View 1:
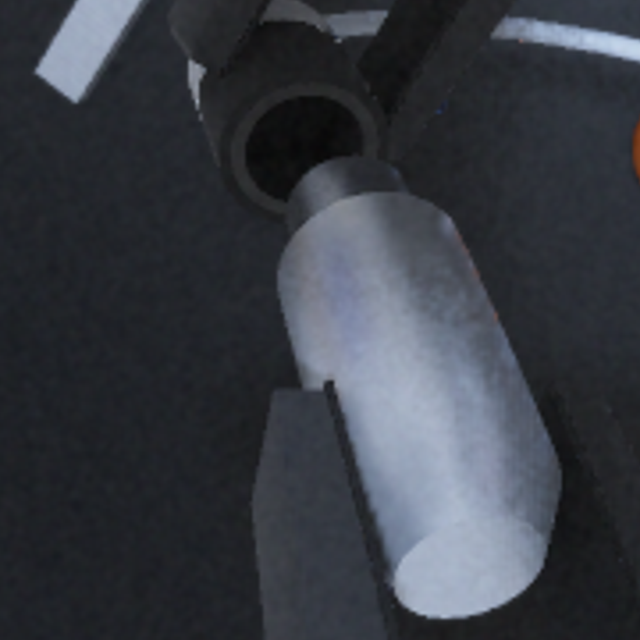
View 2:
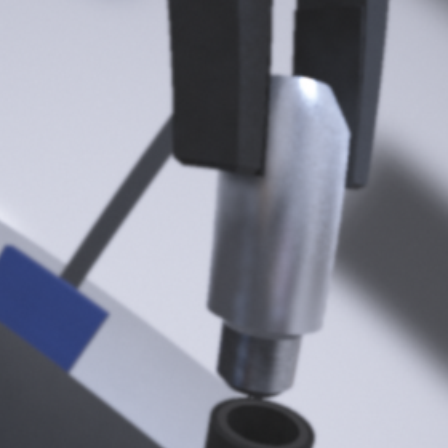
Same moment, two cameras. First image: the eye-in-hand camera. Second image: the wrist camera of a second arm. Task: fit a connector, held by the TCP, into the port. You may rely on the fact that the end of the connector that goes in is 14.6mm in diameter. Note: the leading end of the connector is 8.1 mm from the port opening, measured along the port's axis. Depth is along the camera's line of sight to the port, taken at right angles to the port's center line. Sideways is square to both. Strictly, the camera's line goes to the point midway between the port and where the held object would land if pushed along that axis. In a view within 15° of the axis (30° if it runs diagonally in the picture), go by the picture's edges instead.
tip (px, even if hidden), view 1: (344, 198)
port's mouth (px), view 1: (305, 150)
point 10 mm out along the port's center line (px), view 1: (324, 193)
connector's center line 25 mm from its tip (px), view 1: (395, 339)
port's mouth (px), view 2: (263, 424)
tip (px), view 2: (253, 386)
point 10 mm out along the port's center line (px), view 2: (273, 378)
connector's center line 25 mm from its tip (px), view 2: (272, 252)
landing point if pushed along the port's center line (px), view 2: (245, 423)
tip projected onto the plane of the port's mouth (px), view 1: (327, 164)

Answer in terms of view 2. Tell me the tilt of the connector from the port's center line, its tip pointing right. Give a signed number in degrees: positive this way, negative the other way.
1

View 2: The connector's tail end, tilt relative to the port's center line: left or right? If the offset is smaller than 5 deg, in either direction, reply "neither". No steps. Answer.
neither

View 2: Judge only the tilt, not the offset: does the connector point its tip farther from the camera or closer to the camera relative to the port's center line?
closer

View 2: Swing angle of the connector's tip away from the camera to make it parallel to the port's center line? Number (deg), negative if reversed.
3

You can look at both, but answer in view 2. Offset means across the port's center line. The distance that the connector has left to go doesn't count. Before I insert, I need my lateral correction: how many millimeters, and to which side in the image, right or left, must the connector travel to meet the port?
3.4 mm, right

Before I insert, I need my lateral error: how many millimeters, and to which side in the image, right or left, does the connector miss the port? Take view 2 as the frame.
3.4 mm, left

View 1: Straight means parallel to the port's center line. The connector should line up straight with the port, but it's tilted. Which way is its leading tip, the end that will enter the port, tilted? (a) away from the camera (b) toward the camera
b
